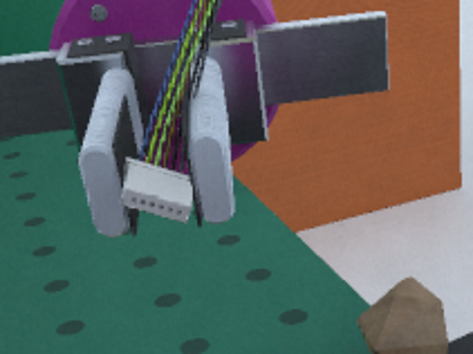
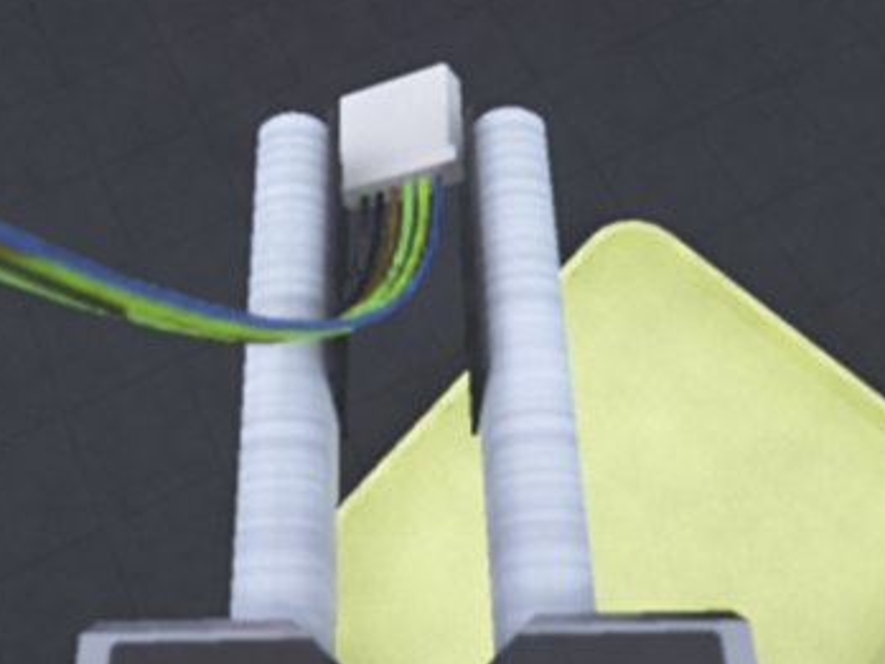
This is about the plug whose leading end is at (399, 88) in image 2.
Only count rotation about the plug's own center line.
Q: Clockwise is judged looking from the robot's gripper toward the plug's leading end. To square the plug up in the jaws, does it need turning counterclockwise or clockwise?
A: clockwise

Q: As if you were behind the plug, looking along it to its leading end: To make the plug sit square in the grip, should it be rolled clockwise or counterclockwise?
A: clockwise

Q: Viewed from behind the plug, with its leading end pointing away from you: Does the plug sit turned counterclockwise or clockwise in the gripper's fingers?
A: counterclockwise

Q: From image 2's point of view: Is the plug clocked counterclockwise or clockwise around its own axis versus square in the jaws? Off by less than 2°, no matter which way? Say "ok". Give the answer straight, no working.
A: counterclockwise

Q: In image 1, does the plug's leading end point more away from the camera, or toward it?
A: toward
